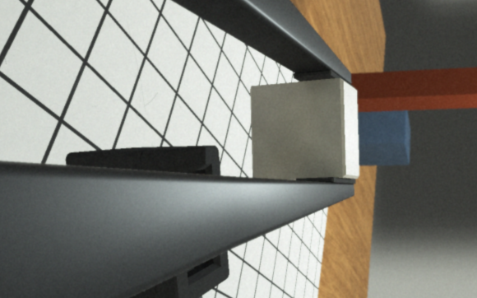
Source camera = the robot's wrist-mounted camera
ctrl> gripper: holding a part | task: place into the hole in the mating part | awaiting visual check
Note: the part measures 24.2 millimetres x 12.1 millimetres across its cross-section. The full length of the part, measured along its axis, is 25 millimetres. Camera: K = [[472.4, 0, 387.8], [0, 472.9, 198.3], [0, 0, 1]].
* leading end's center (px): (261, 136)
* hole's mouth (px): (200, 221)
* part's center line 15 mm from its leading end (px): (313, 133)
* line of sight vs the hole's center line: 59.4°
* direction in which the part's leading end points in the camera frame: [-0.97, 0.02, 0.23]
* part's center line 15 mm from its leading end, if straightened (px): (315, 134)
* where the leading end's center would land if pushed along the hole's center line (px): (225, 137)
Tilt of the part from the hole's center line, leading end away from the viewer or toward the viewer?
away
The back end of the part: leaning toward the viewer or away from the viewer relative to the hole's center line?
toward
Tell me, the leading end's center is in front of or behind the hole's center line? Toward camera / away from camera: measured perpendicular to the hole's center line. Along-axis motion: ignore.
behind
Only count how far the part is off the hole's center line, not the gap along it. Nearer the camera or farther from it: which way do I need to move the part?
Nearer the camera.
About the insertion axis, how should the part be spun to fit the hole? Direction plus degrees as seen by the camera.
CCW 8.7°
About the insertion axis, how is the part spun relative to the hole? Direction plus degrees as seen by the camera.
CW 8.7°
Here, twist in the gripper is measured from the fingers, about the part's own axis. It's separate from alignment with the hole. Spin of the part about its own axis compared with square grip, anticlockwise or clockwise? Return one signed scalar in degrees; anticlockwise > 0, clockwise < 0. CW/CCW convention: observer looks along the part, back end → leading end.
0.0
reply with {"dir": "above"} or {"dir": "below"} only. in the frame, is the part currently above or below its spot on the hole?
{"dir": "above"}
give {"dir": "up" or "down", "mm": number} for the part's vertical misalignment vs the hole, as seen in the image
{"dir": "up", "mm": 21.7}
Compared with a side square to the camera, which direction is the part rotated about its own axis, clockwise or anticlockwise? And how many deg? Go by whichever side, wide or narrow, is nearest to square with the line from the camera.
8.5° clockwise
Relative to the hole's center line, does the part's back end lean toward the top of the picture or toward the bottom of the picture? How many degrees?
1.2° up
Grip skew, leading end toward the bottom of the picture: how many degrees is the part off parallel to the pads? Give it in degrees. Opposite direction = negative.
0.0
